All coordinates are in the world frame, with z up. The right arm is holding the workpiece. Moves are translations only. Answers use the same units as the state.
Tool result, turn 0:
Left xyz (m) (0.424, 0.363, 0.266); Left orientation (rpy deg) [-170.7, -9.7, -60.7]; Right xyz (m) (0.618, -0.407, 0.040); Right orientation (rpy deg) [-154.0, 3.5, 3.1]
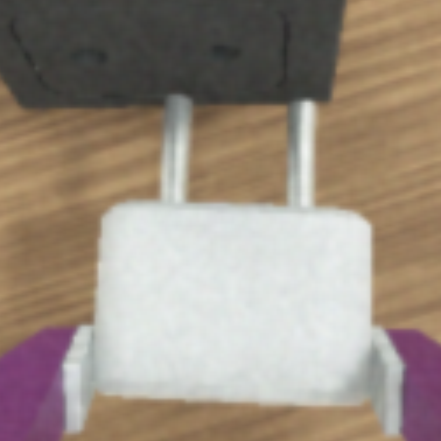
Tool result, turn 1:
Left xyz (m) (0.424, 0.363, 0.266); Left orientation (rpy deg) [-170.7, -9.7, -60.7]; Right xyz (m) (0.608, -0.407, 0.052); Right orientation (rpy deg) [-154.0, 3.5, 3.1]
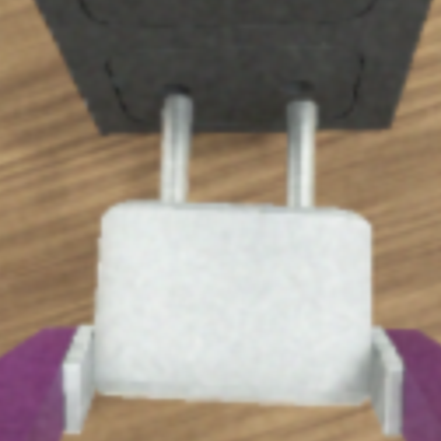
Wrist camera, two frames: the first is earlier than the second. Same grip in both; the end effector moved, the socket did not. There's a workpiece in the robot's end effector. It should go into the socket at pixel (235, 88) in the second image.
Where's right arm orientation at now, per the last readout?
[-154.0, 3.5, 3.1]
